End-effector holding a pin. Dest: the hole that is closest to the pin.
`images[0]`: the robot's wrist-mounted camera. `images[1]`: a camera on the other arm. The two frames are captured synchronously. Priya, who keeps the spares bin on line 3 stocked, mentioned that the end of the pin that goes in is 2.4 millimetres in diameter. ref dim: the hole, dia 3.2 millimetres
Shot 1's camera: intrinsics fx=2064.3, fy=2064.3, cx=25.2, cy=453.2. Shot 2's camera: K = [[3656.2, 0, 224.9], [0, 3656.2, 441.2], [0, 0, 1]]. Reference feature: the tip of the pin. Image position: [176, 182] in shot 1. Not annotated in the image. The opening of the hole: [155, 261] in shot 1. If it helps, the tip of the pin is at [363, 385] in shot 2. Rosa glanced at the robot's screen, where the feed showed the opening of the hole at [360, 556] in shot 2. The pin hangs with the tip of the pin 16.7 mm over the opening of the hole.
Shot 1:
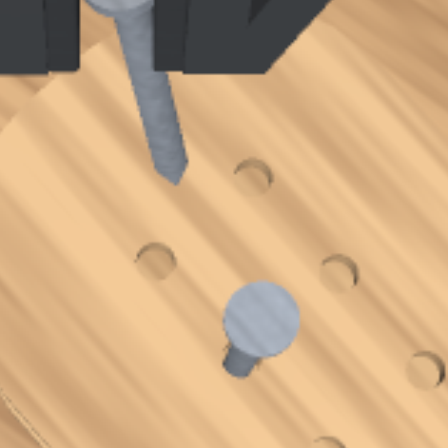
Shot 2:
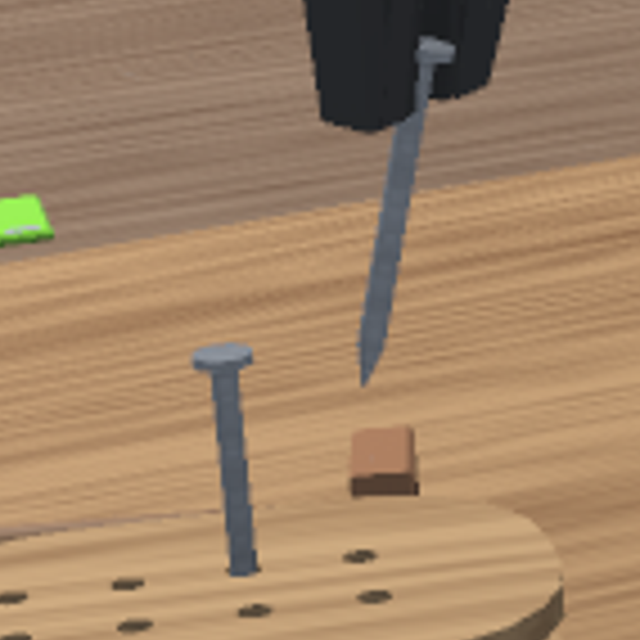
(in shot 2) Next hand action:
Swing the pin's tail end 14° to the left, pivoting on its lower end. Shift the pin 1.6 mm to the left and 2.4 mm away from the viewer. Then guide it straight in.
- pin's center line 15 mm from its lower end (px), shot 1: [152, 90]
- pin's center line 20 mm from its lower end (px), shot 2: [402, 165]
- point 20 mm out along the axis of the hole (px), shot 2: [341, 343]
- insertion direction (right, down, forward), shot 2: [0.10, 0.95, 0.31]
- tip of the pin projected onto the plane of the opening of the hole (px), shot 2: [379, 564]
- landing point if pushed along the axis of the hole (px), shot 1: [167, 228]
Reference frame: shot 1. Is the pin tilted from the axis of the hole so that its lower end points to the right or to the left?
right
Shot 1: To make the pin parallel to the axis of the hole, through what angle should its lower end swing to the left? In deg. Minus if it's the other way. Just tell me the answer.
8
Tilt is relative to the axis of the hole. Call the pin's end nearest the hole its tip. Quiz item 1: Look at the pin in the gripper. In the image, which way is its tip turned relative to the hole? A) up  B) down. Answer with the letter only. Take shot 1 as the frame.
B
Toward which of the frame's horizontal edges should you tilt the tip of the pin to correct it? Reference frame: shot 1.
Toward the top edge
